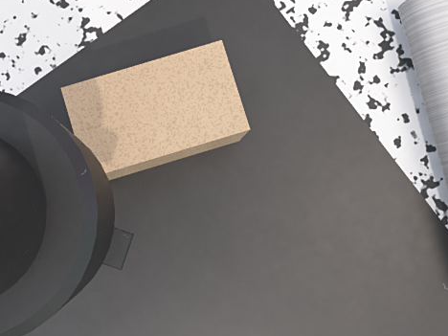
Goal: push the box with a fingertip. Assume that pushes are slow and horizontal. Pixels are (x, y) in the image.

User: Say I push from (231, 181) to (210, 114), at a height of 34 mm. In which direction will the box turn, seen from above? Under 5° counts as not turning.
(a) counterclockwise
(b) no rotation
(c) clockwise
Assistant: a
